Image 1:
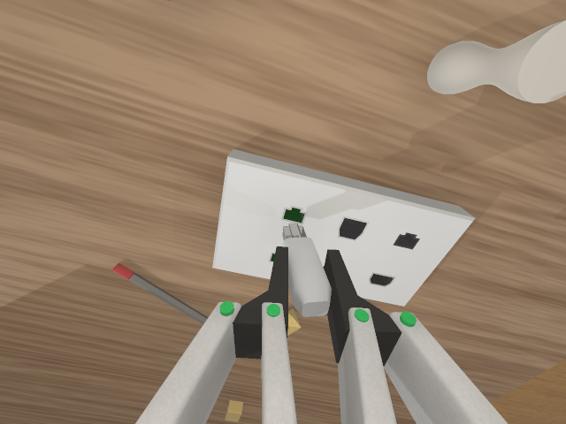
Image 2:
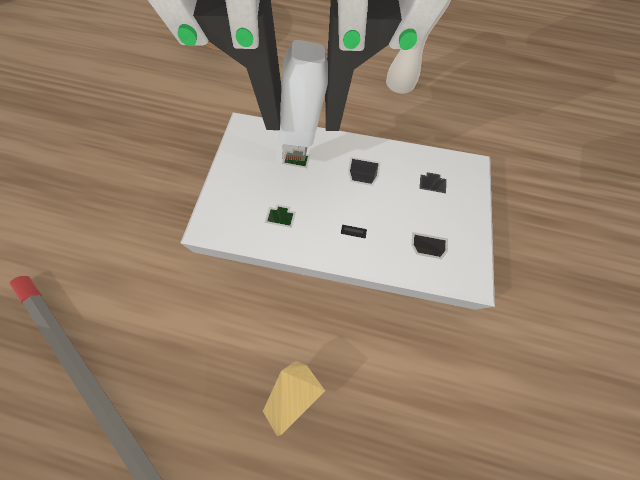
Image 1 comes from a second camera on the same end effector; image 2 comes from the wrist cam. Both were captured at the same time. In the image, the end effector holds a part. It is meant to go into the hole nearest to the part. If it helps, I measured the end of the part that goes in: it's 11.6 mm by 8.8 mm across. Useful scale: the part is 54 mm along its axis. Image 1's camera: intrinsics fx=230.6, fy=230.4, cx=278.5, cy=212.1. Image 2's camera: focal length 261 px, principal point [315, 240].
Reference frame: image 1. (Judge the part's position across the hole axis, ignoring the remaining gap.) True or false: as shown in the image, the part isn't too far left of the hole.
False
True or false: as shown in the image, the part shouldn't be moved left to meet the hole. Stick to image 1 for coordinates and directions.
True
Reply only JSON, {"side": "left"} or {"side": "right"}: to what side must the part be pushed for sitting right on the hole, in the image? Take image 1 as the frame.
{"side": "right"}
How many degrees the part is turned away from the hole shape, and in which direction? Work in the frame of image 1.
11° counterclockwise
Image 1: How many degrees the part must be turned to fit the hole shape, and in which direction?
11° clockwise
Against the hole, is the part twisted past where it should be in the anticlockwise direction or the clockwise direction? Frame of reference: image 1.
anticlockwise
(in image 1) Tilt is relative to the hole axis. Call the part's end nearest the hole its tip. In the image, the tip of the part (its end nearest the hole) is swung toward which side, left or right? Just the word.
left
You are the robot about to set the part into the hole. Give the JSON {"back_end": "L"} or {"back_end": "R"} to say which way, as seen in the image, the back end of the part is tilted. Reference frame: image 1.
{"back_end": "R"}
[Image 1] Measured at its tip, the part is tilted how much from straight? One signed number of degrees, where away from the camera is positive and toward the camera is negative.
-2°
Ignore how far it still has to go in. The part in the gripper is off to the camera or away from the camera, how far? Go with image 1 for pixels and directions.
Away from the camera, 4.2 mm.
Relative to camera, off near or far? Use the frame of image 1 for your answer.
Far
